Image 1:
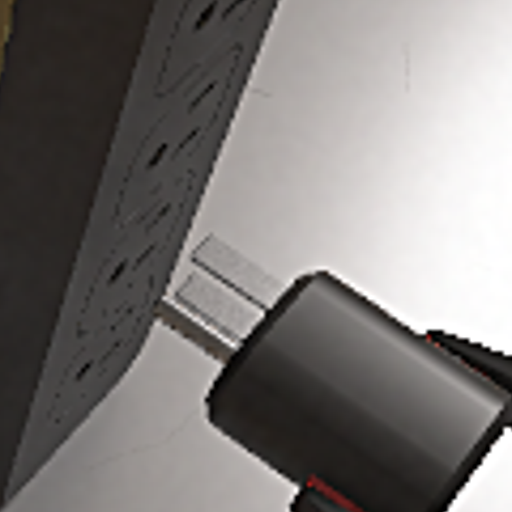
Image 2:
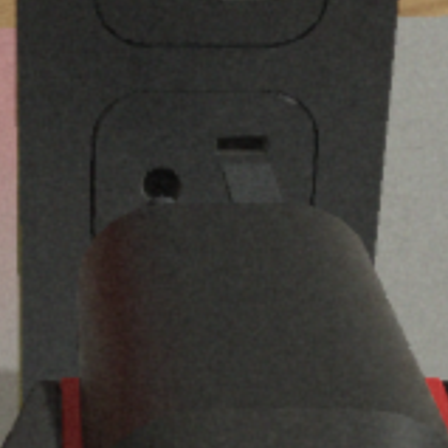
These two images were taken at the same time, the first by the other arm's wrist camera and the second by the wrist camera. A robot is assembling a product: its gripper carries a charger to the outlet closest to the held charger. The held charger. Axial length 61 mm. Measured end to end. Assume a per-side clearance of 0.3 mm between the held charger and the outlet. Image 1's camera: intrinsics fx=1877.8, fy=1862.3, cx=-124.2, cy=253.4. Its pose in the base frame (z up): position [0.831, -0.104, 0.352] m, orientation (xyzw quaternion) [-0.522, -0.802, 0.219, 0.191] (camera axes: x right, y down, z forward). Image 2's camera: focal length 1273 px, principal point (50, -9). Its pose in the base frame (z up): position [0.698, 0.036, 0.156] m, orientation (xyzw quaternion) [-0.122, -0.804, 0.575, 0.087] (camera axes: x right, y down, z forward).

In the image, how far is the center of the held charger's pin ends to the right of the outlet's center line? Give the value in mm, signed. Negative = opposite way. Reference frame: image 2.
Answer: -0.5
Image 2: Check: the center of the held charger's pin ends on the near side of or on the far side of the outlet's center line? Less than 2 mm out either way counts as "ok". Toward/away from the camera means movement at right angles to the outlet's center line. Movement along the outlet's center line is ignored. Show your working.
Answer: Image 2: tip at (205, 210), outlet at (203, 185)
Image 1: tip at (175, 282), outlet at (135, 254)
Let g be the gap along the axis, d the offset away from image 2's camera, and s the offset to the right in image 2
s ≈ -0.5 mm
In image 2 it looks 3.2 mm out along the axis: 0.47 g + 0.88 d = 3.2
In image 1 it looks 8.9 mm out along the axis: 0.98 g + 0.18 d + 0.07 s = 8.9
Solving: g = 9.4 mm, d = -1.4 mm
Answer: ok
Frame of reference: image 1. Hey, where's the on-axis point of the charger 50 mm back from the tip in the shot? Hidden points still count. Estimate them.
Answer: (412, 447)
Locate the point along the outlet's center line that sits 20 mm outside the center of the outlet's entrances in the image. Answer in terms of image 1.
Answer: (225, 317)
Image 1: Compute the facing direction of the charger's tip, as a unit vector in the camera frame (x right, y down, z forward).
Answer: [-0.77, -0.57, 0.30]
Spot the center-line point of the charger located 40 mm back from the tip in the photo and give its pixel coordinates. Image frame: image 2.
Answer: (249, 395)
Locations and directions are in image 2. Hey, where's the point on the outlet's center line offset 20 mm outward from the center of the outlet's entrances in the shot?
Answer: (220, 259)
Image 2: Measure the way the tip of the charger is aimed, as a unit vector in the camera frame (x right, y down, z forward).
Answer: [0.00, -0.32, 0.95]
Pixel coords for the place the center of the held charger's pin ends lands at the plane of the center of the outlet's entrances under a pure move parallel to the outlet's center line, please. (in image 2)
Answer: (197, 178)
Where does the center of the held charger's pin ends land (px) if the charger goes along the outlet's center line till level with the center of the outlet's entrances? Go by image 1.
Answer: (133, 253)
